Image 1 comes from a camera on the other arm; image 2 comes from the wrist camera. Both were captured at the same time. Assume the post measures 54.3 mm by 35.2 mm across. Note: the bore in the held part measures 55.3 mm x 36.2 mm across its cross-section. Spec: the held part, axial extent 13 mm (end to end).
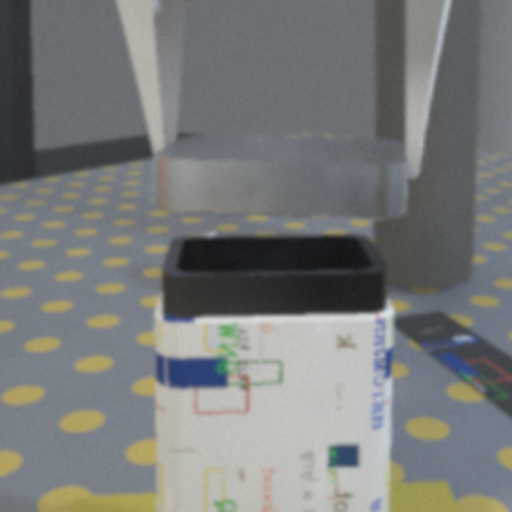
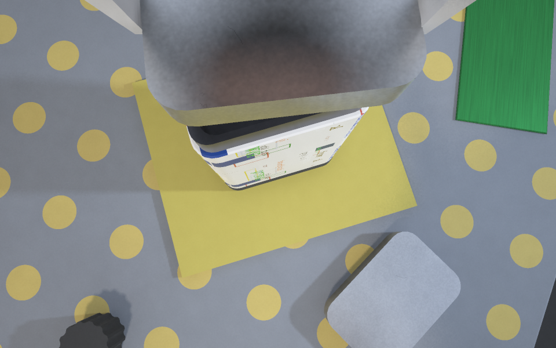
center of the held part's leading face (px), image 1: (284, 197)
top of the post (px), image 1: (273, 252)
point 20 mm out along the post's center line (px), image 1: (274, 175)
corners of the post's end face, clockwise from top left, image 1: (172, 236), (367, 233), (391, 272), (159, 276)
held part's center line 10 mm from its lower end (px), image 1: (285, 158)
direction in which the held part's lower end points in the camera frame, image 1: [-0.01, 0.99, 0.12]
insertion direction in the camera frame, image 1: [-0.01, 0.99, 0.12]
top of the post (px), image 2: (269, 65)
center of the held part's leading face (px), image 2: (279, 36)
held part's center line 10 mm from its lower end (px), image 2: (280, 14)
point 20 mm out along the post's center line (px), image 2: (269, 28)
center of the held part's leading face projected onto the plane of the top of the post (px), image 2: (279, 61)
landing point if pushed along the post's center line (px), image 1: (284, 252)
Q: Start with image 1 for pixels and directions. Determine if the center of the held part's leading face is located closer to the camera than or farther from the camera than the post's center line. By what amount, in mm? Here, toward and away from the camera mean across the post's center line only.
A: 0 mm
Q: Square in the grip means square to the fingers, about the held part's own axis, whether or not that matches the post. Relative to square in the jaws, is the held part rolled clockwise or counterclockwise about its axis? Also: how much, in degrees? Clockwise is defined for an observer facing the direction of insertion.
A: counterclockwise, 7 degrees
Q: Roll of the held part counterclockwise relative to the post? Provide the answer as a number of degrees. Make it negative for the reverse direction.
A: -10
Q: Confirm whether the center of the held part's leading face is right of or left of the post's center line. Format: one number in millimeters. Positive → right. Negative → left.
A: 3
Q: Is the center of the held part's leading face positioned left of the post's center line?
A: no
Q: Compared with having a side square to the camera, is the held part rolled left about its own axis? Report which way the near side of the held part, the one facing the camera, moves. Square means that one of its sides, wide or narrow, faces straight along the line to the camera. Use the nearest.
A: yes
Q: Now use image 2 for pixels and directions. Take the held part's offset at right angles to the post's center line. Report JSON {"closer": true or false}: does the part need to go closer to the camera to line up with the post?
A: {"closer": true}
